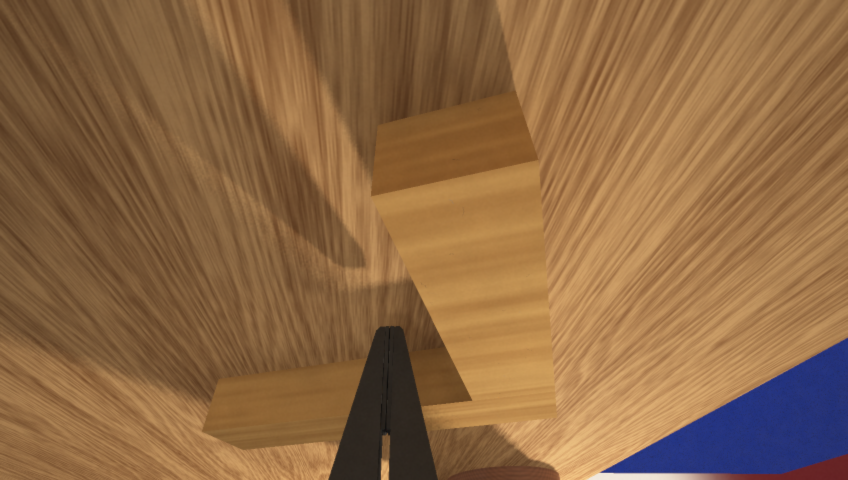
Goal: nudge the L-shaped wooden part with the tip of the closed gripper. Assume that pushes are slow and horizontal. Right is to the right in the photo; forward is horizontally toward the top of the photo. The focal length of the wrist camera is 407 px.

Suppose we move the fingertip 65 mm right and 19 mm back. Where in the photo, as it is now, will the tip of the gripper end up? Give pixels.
(585, 354)

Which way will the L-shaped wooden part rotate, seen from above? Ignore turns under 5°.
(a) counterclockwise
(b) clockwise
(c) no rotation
b
